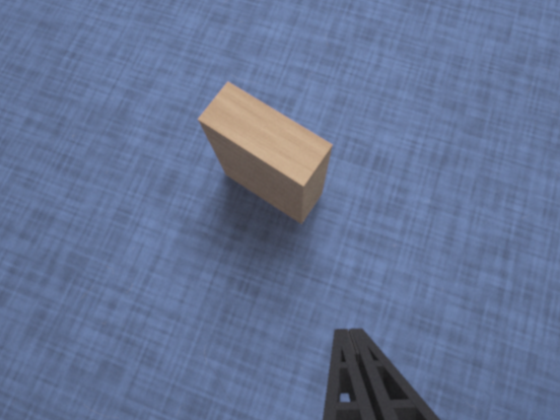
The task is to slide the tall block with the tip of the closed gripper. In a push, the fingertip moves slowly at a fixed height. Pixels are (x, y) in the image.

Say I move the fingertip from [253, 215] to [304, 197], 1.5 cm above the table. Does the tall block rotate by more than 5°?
Yes.
